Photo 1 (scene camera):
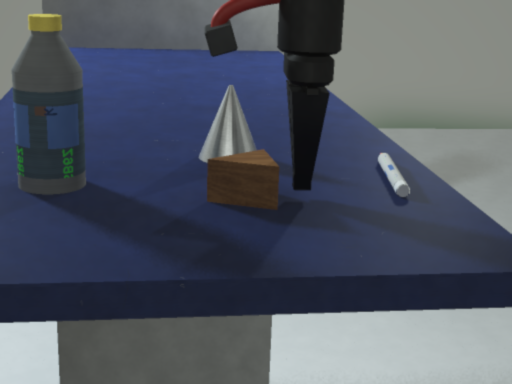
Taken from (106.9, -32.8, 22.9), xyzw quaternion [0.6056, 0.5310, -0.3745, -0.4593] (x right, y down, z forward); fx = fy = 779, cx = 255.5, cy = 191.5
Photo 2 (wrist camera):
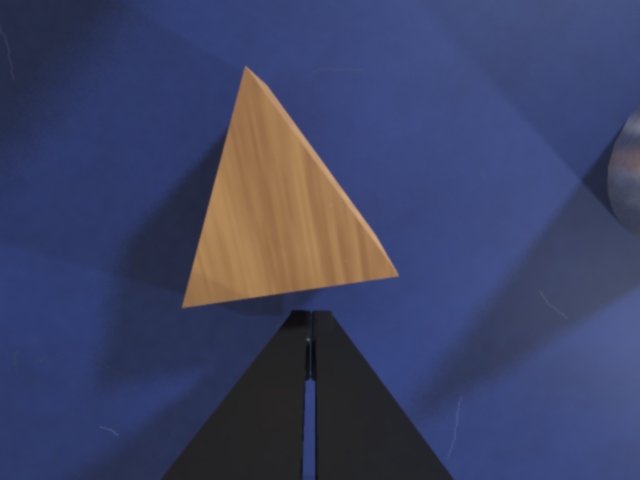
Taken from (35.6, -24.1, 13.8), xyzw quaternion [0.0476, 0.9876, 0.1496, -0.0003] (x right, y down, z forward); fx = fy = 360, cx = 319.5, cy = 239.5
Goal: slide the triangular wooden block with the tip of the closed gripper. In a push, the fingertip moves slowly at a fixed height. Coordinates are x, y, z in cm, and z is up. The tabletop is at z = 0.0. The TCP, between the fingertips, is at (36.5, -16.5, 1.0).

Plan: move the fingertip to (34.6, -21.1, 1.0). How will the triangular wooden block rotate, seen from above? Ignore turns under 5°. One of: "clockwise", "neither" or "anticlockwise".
anticlockwise
